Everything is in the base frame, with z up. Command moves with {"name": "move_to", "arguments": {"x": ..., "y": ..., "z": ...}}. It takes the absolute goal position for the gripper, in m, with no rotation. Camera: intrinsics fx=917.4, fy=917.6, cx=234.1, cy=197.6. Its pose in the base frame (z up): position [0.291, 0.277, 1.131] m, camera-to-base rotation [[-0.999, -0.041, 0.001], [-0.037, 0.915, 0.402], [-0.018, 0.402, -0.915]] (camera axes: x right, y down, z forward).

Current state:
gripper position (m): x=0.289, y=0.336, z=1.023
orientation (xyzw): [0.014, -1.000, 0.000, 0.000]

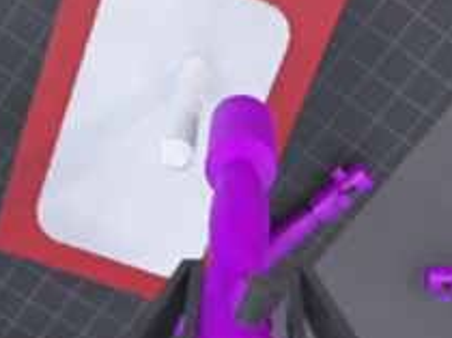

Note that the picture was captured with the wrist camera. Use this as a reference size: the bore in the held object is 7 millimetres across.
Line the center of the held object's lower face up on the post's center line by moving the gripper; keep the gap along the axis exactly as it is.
{"name": "move_to", "arguments": {"x": 0.301, "y": 0.344, "z": 1.023}}
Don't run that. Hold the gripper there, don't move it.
{"name": "move_to", "arguments": {"x": 0.289, "y": 0.336, "z": 1.023}}
